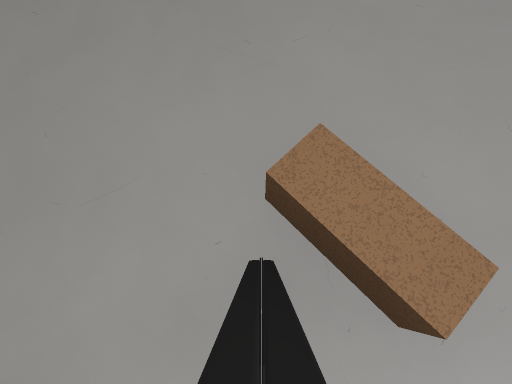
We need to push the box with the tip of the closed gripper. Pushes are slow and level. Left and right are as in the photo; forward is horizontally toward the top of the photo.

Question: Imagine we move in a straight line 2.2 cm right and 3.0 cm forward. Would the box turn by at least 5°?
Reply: Yes.

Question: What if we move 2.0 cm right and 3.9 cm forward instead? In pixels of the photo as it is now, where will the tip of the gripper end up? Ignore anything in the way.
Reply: (302, 183)
